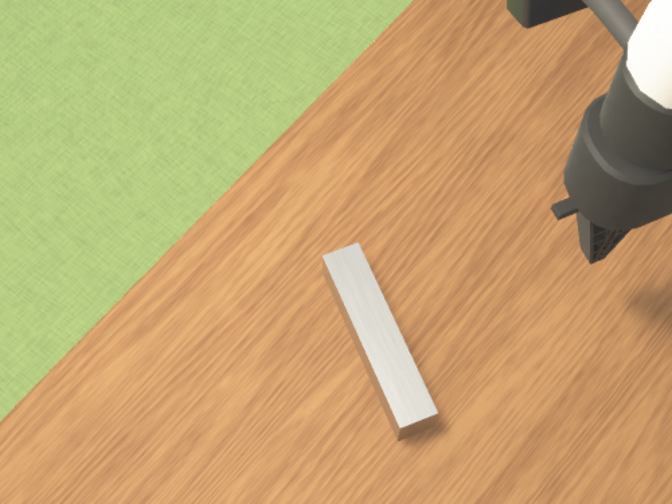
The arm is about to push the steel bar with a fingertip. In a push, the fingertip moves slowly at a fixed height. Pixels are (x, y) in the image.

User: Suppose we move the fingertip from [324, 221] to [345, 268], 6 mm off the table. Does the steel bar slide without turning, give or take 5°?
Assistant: Yes.
